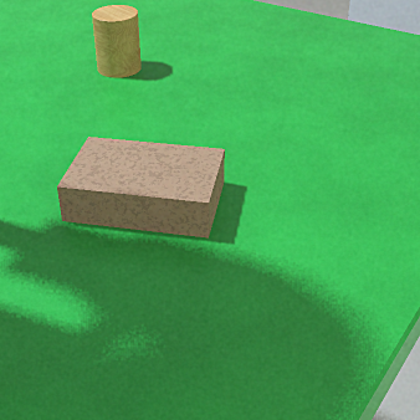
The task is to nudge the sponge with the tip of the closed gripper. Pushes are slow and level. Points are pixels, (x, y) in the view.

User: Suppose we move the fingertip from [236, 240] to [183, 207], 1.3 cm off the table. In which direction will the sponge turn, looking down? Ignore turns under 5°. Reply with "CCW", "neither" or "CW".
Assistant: neither
